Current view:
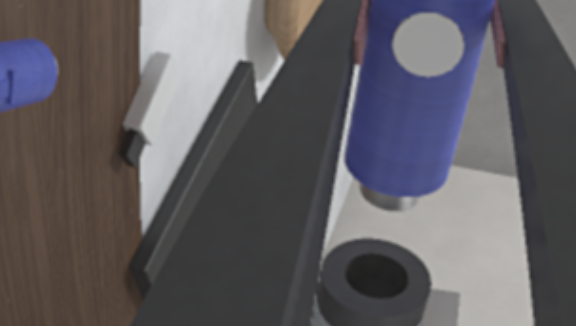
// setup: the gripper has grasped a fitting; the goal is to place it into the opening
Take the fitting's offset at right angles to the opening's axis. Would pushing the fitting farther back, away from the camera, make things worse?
Yes
